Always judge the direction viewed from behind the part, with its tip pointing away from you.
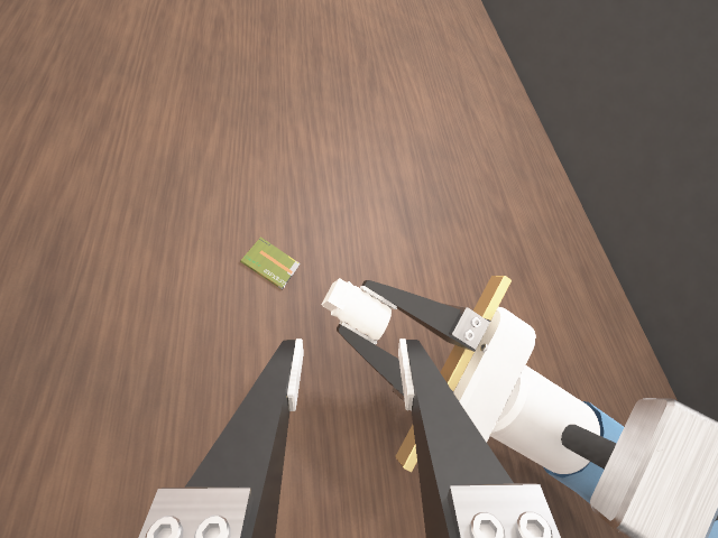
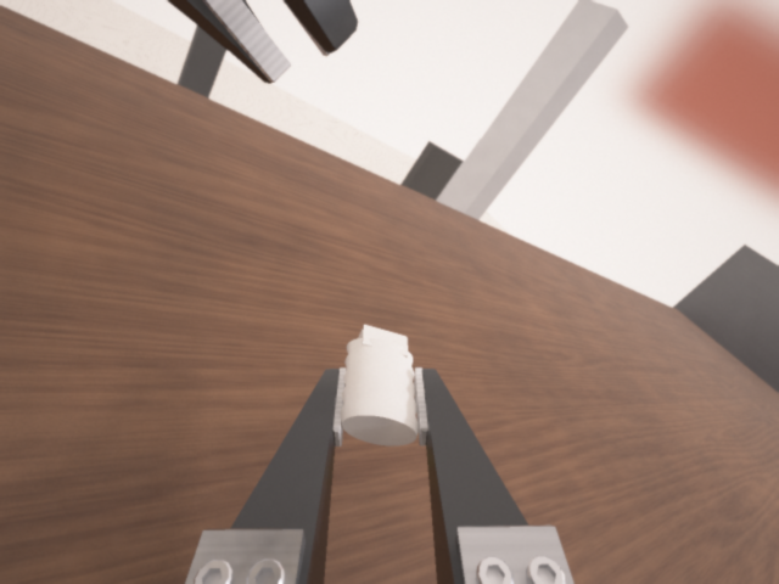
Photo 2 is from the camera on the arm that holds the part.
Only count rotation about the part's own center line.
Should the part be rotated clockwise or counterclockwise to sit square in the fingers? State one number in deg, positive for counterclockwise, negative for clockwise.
+20

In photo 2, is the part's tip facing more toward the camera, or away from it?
away
